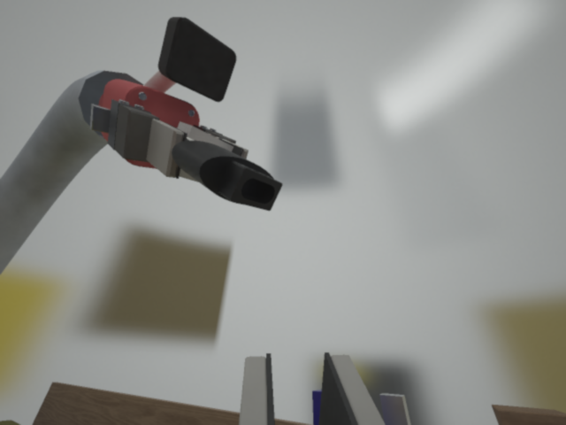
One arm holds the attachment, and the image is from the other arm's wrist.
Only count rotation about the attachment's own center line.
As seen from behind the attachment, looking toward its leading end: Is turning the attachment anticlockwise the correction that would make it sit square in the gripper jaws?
no

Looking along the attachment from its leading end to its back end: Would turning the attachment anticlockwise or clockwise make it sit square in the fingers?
anticlockwise
